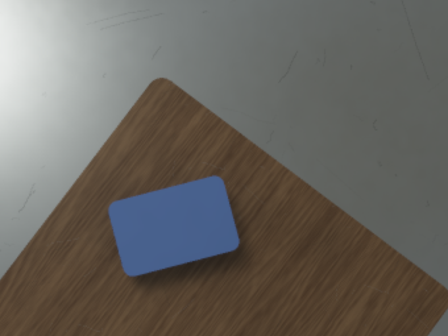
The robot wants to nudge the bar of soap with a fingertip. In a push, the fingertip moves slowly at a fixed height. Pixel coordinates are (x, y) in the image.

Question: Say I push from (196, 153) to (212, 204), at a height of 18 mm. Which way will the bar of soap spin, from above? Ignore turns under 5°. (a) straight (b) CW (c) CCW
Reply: b
